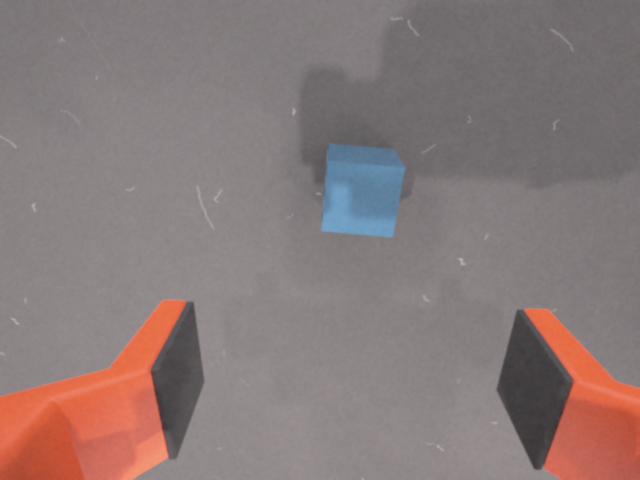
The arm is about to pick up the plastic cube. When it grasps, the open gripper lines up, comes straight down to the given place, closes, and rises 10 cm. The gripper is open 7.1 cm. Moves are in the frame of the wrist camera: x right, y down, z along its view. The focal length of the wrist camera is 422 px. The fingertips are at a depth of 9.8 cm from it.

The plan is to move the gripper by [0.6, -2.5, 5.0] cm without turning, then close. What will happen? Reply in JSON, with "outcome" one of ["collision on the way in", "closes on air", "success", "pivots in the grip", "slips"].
{"outcome": "closes on air"}
